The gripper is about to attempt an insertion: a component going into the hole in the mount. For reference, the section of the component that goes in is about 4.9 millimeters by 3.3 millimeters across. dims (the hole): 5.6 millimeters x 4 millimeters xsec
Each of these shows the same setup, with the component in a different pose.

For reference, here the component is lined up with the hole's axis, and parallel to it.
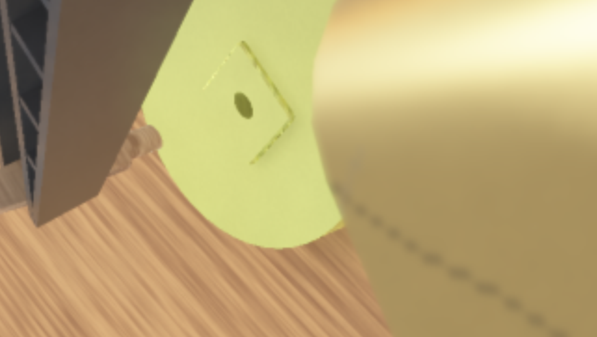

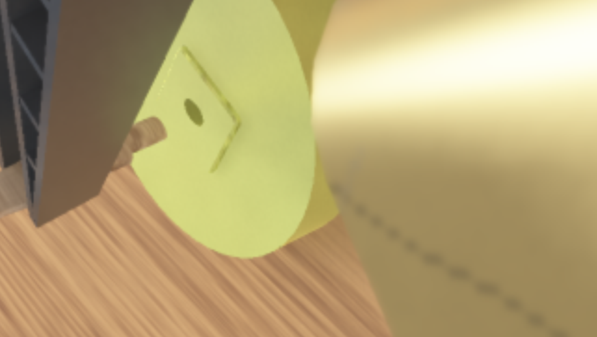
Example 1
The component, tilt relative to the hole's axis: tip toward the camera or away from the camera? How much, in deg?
0°

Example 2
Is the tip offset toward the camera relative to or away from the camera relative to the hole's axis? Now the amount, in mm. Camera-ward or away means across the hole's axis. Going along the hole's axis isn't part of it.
0 mm
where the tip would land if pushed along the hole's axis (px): [194, 112]
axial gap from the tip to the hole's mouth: 8 mm

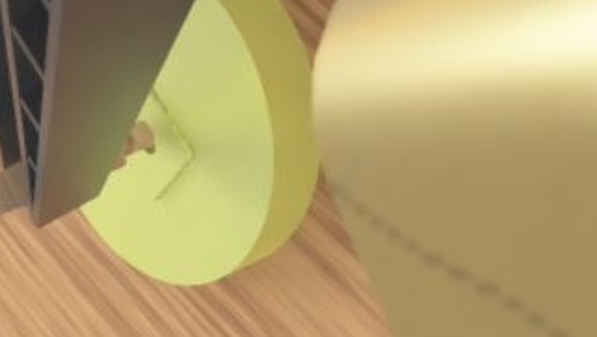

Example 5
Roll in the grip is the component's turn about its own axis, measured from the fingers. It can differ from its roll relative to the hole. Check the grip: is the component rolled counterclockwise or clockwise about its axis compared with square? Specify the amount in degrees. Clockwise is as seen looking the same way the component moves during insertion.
clockwise, 12°

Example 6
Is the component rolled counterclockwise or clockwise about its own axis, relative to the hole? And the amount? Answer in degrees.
clockwise, 13°

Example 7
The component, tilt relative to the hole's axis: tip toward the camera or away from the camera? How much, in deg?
away, 4°

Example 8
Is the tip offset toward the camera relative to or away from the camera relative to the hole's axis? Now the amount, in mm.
toward, 3 mm

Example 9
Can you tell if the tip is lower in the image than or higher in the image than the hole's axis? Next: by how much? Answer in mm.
higher, 1 mm
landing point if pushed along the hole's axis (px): [153, 130]
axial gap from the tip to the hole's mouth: 2 mm

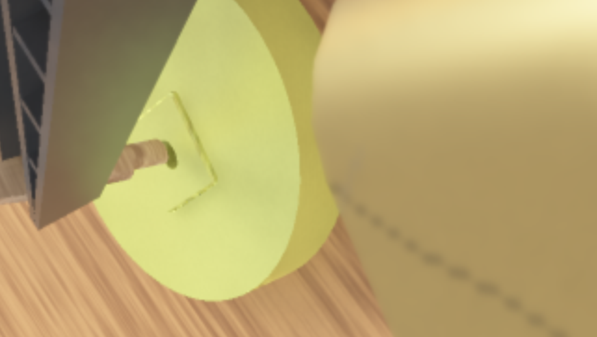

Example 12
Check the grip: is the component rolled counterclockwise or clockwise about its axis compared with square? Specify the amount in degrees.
counterclockwise, 1°

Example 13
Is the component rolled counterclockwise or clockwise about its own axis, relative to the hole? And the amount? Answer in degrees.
counterclockwise, 12°

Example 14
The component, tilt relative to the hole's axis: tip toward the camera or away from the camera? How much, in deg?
toward, 1°

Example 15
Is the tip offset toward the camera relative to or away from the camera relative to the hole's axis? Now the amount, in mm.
toward, 2 mm

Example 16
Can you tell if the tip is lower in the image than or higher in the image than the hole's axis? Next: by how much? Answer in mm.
higher, 1 mm
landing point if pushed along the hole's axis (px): [172, 146]
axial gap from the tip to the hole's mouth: 3 mm

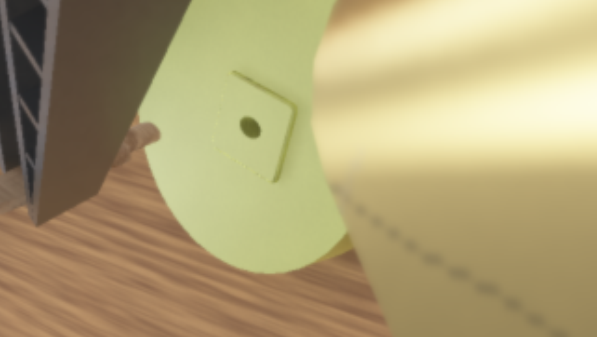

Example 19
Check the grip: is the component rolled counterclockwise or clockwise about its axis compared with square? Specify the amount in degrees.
counterclockwise, 30°

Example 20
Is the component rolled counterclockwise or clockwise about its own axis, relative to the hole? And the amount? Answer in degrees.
0°

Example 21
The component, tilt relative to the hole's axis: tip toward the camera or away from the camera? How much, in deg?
toward, 3°

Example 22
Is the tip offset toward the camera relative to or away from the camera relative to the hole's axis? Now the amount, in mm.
toward, 2 mm

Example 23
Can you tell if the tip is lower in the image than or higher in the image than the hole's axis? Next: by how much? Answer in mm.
higher, 3 mm
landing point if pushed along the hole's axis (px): [254, 108]
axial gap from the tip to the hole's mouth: 26 mm

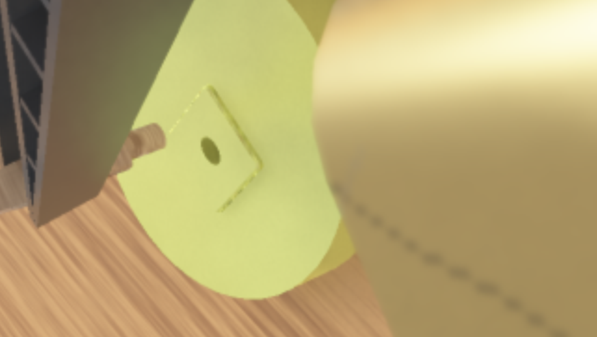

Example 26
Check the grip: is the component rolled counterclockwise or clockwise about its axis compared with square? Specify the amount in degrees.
clockwise, 7°

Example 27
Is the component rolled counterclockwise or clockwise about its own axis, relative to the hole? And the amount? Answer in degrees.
clockwise, 7°

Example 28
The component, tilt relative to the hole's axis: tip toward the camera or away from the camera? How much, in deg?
toward, 5°

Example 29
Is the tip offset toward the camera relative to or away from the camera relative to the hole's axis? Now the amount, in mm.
away, 2 mm

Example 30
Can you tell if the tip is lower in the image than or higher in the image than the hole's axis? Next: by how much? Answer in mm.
higher, 6 mm
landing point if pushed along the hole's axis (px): [192, 123]
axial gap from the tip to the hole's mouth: 8 mm

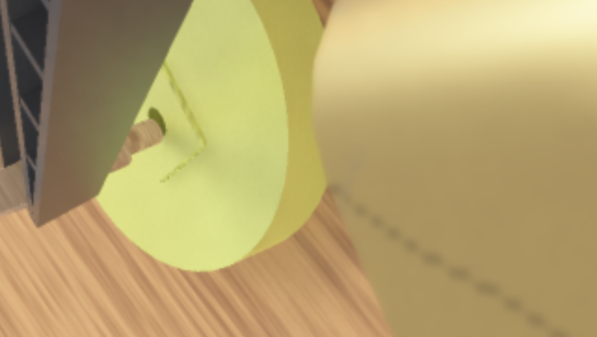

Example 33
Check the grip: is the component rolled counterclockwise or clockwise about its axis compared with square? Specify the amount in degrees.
0°

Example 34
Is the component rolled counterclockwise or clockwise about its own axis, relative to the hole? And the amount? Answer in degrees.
counterclockwise, 8°

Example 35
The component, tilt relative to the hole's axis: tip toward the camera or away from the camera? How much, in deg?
toward, 2°

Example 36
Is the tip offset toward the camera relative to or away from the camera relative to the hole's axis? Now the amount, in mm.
0 mm

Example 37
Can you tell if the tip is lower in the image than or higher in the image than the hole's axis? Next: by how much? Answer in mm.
lower, 1 mm
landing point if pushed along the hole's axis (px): [160, 128]
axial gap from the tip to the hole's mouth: 1 mm

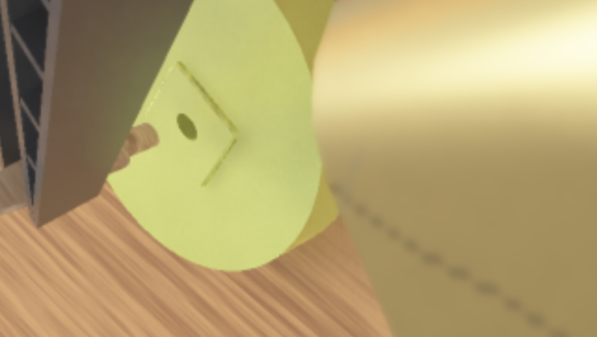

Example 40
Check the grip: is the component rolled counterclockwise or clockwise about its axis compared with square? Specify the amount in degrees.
counterclockwise, 4°

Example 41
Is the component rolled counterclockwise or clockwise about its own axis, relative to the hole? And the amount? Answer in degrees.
clockwise, 1°

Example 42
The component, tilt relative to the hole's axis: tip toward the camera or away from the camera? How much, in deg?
away, 1°

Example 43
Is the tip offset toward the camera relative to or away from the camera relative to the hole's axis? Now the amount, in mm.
away, 2 mm

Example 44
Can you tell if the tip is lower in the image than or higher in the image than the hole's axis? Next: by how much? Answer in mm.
higher, 1 mm
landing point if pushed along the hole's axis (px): [177, 122]
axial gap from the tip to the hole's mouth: 7 mm
